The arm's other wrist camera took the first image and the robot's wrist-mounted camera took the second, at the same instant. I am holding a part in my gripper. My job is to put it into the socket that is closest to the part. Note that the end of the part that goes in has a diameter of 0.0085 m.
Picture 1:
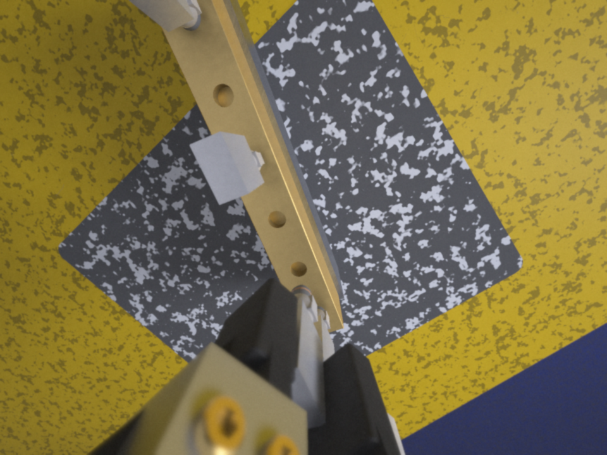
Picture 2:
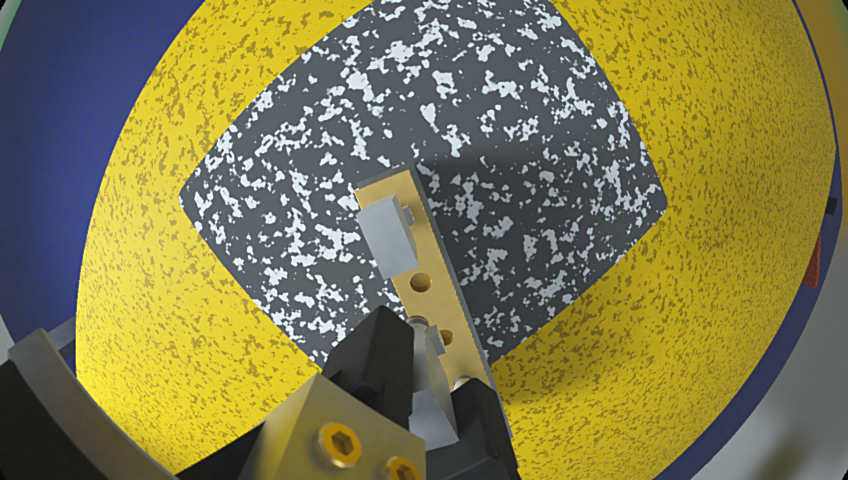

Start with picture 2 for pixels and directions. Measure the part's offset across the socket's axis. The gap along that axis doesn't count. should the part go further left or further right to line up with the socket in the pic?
further right
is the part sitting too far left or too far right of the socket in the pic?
too far left
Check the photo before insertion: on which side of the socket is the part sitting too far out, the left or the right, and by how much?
The left, 3 mm
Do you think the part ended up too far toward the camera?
No
